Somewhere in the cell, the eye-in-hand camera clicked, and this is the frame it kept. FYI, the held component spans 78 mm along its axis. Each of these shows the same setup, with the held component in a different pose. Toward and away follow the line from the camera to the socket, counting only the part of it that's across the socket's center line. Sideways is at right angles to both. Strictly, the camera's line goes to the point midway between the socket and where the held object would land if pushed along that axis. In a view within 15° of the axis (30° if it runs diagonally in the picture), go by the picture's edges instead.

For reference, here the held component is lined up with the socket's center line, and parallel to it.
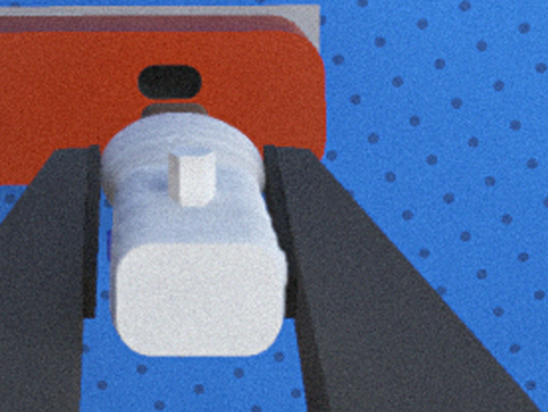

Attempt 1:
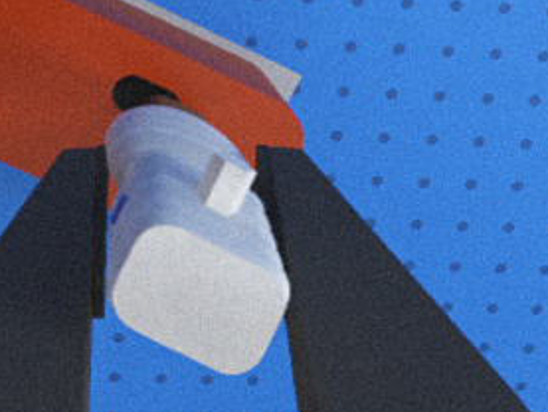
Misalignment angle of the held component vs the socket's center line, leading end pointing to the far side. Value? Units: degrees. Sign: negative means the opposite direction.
12
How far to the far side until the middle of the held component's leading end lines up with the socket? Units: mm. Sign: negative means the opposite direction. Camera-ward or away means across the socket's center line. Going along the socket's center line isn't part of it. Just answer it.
-4.4
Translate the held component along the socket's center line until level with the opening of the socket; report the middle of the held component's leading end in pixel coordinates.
(172, 114)

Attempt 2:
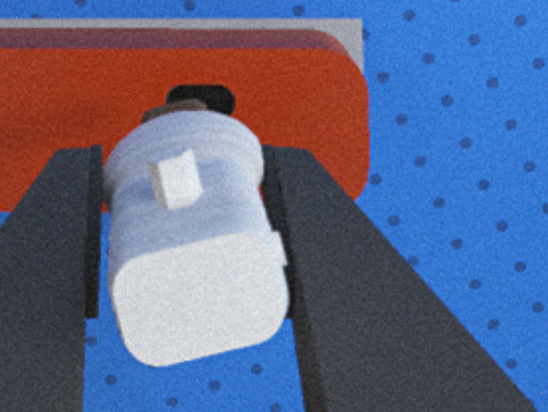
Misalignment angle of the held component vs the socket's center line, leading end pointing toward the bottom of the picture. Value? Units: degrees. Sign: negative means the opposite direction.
1
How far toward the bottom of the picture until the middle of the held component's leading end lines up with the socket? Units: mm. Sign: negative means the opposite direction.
0.3
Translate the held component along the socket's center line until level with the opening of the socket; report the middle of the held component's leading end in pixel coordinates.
(174, 100)

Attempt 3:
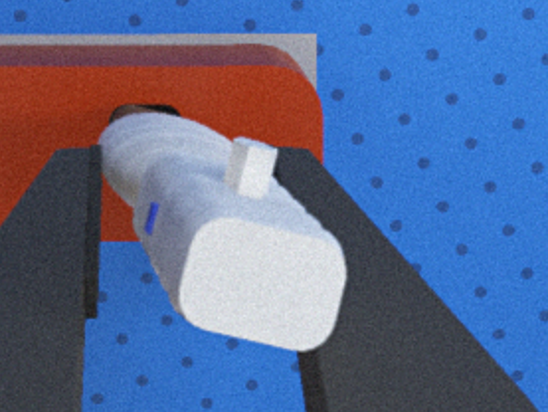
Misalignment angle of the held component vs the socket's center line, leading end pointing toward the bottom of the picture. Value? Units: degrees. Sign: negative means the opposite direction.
2
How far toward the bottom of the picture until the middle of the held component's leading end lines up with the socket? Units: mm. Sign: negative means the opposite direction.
-0.1
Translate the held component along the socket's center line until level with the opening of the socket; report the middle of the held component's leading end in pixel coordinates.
(145, 124)

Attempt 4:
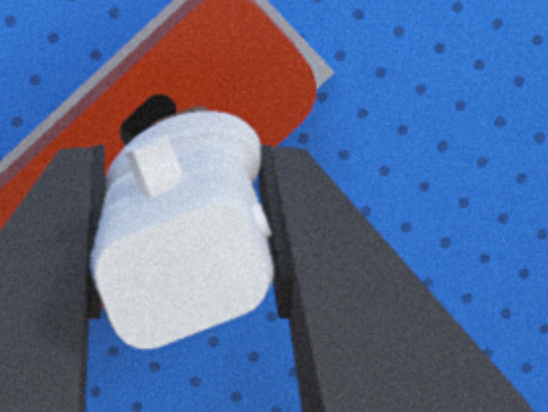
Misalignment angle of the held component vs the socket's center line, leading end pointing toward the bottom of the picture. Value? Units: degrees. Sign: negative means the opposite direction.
2
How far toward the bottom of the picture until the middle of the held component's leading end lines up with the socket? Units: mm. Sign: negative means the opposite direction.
4.6
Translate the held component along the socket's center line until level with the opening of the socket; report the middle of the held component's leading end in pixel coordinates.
(179, 97)

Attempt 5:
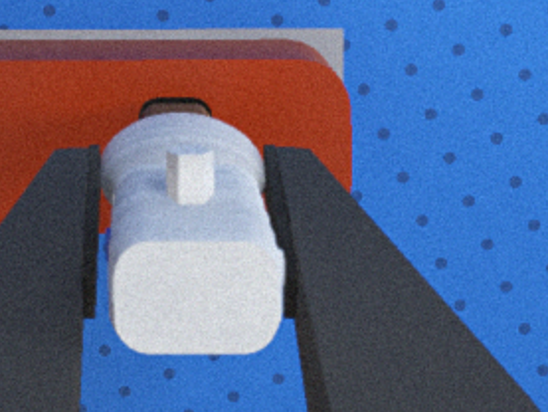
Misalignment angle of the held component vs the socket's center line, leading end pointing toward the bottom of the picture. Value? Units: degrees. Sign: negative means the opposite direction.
0
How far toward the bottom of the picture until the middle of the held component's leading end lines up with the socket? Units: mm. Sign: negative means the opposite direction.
0.1
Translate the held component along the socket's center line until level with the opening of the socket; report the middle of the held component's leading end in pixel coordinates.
(175, 116)

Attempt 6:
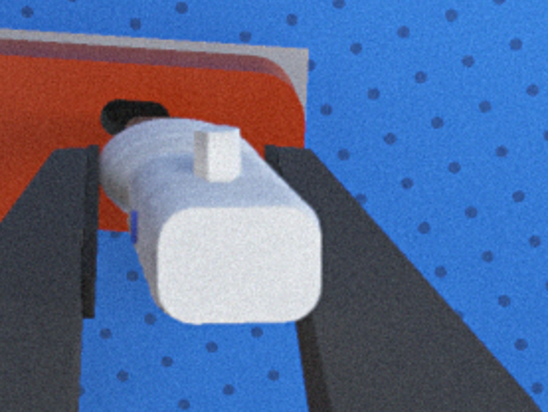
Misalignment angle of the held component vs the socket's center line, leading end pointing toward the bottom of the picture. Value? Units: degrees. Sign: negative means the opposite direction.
2
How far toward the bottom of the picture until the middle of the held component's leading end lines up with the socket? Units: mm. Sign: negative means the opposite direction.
-0.2
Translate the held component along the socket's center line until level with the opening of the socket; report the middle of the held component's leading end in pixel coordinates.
(159, 120)

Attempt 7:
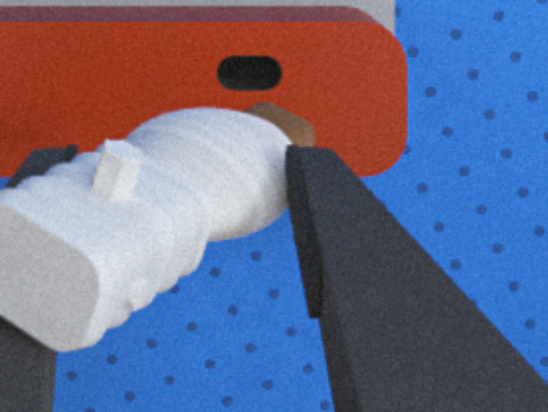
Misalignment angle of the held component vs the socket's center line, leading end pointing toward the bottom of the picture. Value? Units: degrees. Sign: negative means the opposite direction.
0
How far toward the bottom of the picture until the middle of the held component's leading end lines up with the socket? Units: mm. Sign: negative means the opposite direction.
-2.6
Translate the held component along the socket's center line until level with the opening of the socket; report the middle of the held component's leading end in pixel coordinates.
(264, 86)
